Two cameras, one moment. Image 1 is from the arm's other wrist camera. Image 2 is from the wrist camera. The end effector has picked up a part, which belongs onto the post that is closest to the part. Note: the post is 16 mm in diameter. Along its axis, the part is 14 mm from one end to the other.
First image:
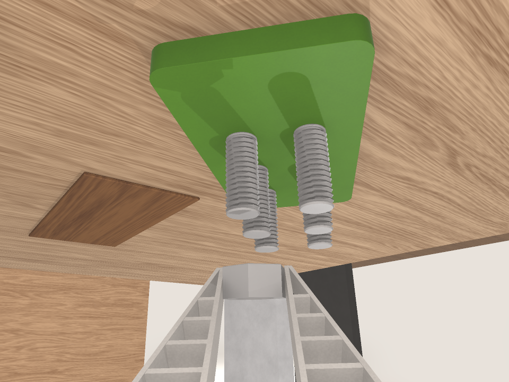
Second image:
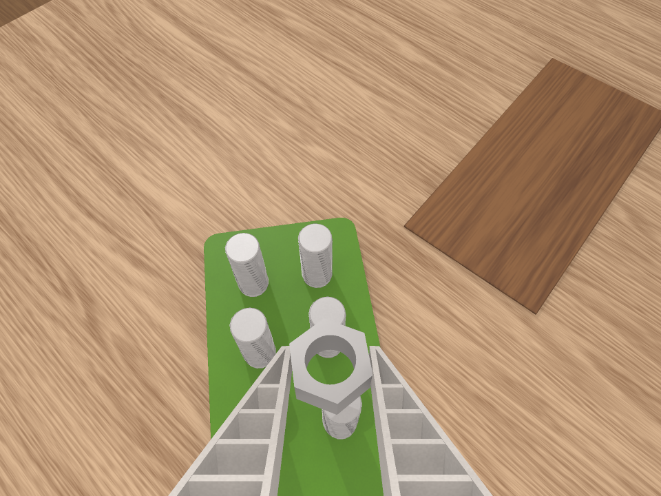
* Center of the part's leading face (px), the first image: (254, 267)
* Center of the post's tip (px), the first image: (242, 215)
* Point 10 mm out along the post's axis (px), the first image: (243, 236)
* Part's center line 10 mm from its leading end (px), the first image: (254, 290)
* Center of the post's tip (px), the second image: (341, 402)
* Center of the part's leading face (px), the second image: (330, 372)
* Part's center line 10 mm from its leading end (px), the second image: (330, 362)
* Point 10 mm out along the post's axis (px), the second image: (342, 396)
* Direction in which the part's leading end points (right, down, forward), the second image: [0.00, 0.54, 0.84]
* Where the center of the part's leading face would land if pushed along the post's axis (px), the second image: (330, 388)
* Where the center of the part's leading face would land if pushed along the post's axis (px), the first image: (252, 218)
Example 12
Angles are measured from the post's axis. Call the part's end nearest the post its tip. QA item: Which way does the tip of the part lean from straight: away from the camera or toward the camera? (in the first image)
The tip leans 4° toward the camera.
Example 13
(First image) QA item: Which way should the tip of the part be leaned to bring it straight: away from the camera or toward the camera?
The tip should be leaned 4° away from the camera.
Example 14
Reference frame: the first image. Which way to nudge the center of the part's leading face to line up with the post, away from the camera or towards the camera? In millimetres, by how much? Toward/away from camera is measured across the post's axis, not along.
Towards, 5.3 mm
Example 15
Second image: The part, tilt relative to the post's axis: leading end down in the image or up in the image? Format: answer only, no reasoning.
Down
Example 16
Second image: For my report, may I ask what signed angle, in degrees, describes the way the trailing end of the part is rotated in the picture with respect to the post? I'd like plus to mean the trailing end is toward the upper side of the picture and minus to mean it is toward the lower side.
+4°
